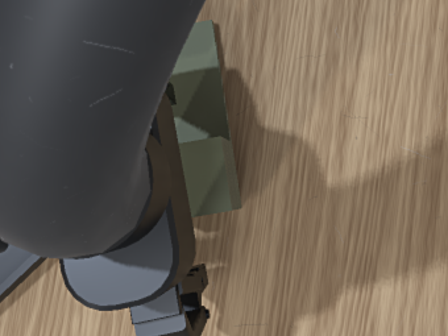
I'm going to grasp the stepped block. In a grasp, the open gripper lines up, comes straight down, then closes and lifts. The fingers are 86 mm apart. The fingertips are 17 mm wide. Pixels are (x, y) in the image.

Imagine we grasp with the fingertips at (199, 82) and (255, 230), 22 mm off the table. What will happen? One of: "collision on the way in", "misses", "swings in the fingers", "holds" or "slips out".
holds
